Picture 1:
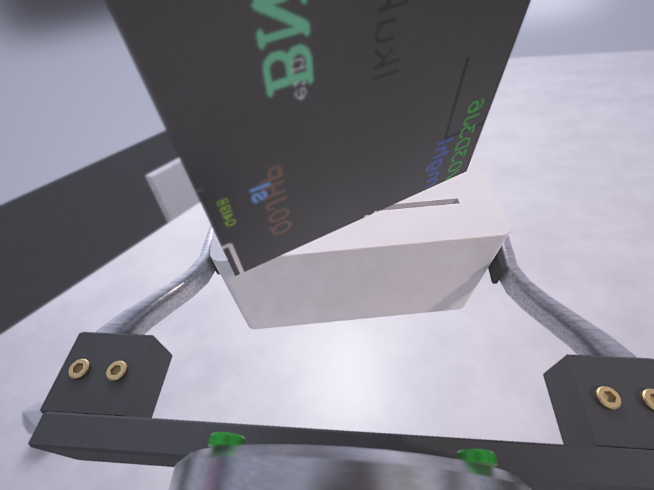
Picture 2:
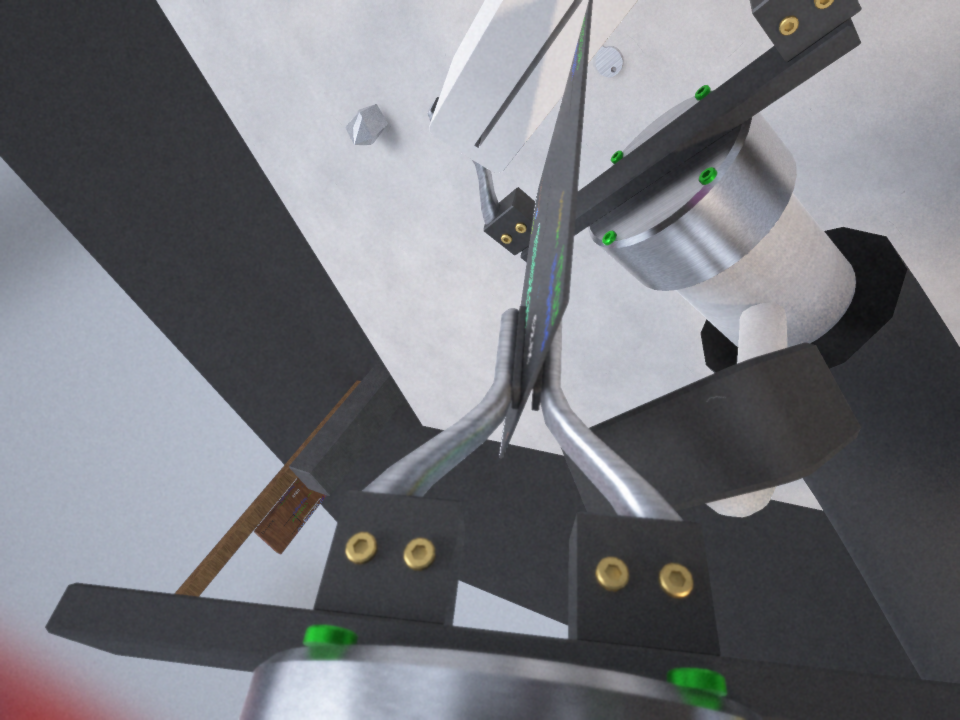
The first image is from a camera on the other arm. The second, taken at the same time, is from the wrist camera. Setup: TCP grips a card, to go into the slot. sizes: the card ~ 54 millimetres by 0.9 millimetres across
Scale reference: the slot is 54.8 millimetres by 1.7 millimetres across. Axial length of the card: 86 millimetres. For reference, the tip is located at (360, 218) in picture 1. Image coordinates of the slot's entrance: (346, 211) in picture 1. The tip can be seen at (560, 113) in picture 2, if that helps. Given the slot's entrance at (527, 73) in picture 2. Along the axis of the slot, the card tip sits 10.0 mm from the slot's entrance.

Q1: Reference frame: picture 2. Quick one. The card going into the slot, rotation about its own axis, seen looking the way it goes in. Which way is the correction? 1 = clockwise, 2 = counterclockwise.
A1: 1

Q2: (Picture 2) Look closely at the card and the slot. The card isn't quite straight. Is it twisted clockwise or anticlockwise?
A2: anticlockwise

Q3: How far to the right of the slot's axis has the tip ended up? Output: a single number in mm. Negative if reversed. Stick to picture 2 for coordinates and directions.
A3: 10.1

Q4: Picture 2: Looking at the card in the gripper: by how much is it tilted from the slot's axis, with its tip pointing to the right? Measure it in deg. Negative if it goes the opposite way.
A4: 0

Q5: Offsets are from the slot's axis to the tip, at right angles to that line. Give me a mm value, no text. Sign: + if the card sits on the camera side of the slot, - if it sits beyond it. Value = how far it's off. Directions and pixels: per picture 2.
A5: -3.6

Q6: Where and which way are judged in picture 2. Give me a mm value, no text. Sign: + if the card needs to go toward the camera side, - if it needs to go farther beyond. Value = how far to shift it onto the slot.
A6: 3.6

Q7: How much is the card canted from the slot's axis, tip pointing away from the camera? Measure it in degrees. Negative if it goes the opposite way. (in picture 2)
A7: 0

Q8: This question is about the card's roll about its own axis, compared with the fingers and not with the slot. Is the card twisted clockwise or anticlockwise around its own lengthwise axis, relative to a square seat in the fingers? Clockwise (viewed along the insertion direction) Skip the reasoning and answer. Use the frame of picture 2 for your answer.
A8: clockwise
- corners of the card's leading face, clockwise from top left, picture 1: (240, 269), (458, 171), (461, 174), (242, 273)
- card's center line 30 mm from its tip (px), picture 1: (369, 78)
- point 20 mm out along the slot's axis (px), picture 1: (347, 144)
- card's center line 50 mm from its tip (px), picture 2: (543, 250)
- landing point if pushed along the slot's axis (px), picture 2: (562, 91)
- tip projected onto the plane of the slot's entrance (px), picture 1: (358, 246)
